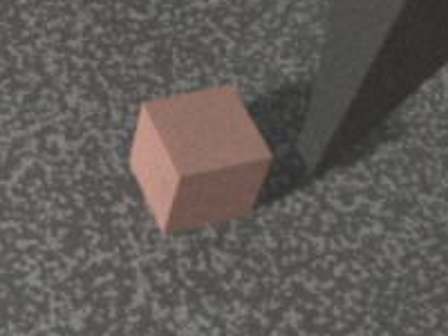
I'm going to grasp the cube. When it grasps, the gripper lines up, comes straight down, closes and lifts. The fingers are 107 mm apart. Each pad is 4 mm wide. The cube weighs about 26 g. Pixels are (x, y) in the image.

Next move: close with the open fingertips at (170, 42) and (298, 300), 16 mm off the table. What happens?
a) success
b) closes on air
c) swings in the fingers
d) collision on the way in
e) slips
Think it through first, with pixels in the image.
Way in: clear.
The fingers overlap it by 15 mm from their tips.
Width at the pads: 29 mm
Once gripped, the pads press on it head-on.
Weight: about 26 g
Center of mass: (197, 159), 10 mm horizontally from the middle of where it's gripped
The pads can hold that.
Answer: a
